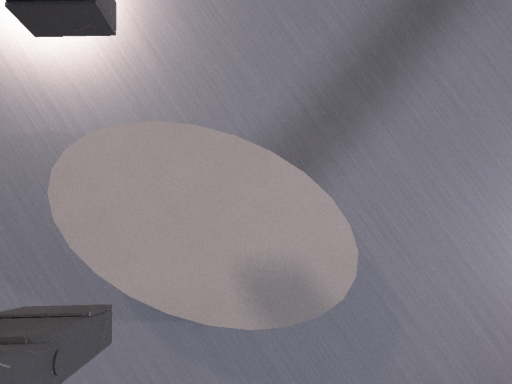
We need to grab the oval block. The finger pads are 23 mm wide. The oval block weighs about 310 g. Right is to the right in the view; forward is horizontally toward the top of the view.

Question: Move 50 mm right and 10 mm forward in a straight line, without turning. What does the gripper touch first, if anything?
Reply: Nothing
